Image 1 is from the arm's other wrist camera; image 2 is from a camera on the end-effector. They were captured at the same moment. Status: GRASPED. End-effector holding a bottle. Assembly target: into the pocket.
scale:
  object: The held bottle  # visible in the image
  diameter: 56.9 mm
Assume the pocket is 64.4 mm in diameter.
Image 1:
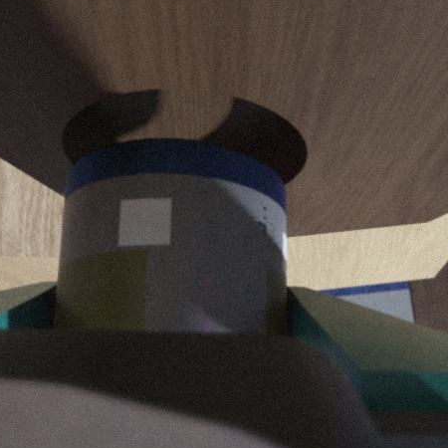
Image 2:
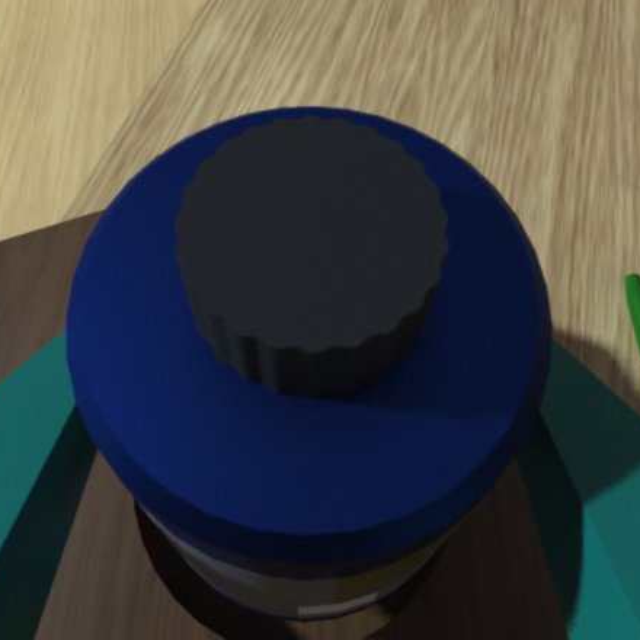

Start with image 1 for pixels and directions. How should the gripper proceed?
It's lined up and straight, so slide it straight in.

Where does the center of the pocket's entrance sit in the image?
(186, 158)

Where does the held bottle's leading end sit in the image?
(178, 187)

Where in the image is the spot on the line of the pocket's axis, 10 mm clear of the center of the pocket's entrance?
(185, 192)

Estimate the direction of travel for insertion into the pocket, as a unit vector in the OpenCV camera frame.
[0.01, -0.97, 0.22]

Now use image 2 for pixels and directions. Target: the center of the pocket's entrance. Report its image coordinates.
(297, 448)

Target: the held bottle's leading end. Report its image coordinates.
(307, 435)

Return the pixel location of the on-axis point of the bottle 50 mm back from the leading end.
(309, 323)

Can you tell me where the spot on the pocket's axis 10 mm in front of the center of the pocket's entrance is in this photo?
(296, 432)

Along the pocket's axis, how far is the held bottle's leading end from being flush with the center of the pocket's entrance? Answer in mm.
8.5 mm

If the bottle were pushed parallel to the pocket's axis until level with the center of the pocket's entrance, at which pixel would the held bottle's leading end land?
(307, 448)

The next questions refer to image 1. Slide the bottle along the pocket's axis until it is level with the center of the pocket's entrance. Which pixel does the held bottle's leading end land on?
(179, 157)

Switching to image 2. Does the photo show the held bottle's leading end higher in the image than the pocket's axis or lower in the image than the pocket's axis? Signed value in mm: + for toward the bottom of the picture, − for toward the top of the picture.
0.1
